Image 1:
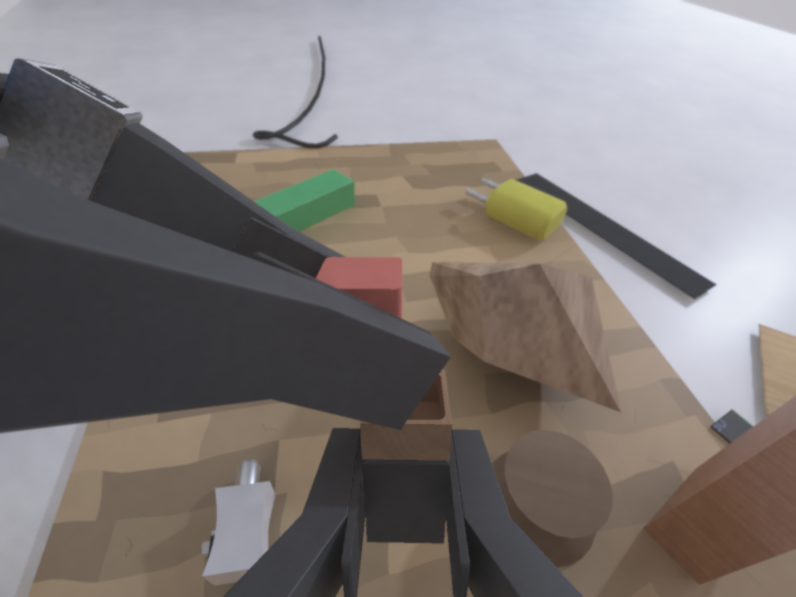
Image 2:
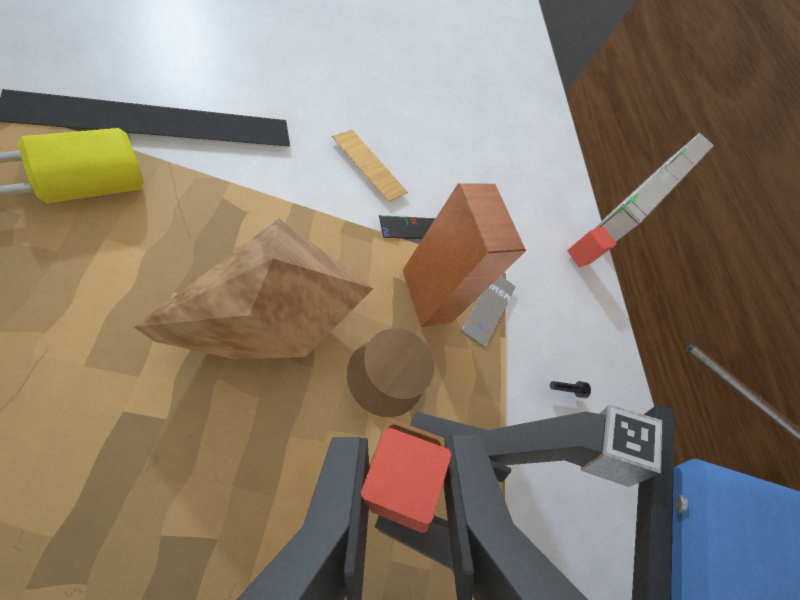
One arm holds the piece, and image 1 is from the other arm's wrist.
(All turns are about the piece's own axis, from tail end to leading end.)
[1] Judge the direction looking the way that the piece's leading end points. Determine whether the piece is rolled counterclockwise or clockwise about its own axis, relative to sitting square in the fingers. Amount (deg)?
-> clockwise, 20.8°
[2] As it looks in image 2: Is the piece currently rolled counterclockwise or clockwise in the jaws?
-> clockwise
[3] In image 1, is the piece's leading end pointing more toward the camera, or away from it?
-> away
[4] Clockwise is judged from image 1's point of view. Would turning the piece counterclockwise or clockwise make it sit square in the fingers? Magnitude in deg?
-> counterclockwise, 20.8°
